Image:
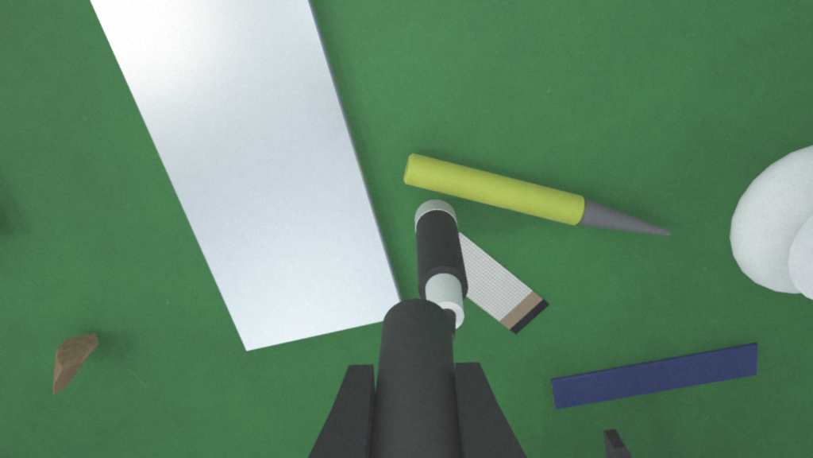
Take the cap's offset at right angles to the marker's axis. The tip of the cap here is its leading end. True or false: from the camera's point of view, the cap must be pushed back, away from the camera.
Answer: True
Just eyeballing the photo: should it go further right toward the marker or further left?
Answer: It should go further right.
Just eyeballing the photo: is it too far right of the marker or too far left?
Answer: It's too far left.
